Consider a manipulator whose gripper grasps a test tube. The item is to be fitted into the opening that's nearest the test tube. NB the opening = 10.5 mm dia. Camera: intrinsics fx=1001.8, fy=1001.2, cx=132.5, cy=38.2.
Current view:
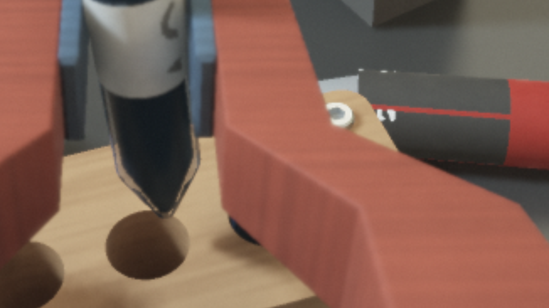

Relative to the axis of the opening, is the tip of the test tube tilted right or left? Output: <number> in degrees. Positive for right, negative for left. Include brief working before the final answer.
Tip at (165, 210)
30 mm back along its center line: (135, 14)
If it were straight, that would be at (140, 19)
The difference has a component of 4.5 px left
At about 10.09 px/mm, that's 4.5 / 10.09 = 0.4 mm
Its back end leans asin(0.4 / 30) = 1° that way, so its tip points right
=> 1
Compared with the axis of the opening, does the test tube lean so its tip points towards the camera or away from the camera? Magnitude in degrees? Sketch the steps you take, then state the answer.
Tip at (165, 210)
30 mm back along its center line: (135, 14)
If it were straight, that would be at (140, 19)
The difference has a component of 5.9 px away from the camera
At about 6.51 px/mm, that's 5.9 / 6.51 = 0.9 mm
Its back end leans asin(0.9 / 30) = 2° that way, so its tip points towards the camera
=> towards, 2 deg
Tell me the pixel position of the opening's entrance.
(147, 244)
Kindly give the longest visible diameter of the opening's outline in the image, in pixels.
85 px
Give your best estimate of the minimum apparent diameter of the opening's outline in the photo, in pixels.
69 px
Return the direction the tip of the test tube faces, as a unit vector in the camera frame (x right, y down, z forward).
[0.12, 0.76, 0.64]
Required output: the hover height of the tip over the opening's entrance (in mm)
6.2 mm
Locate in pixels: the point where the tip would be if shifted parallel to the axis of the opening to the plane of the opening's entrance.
(169, 242)
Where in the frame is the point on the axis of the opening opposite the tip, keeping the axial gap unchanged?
(142, 212)
